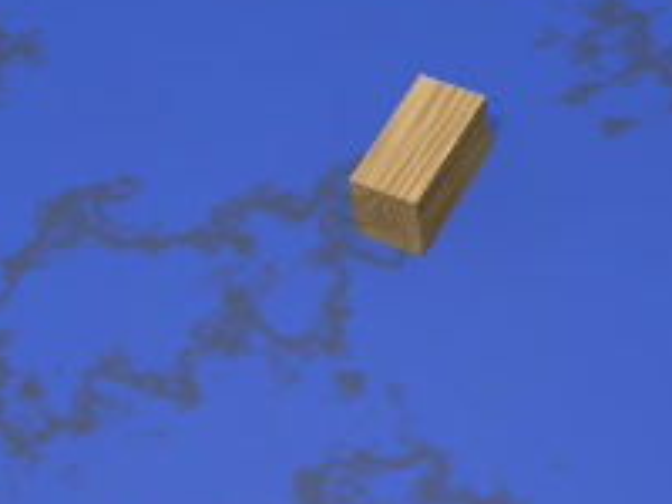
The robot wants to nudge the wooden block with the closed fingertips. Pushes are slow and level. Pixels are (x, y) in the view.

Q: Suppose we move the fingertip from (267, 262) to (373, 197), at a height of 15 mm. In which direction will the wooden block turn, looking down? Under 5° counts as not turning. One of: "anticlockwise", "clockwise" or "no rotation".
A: no rotation
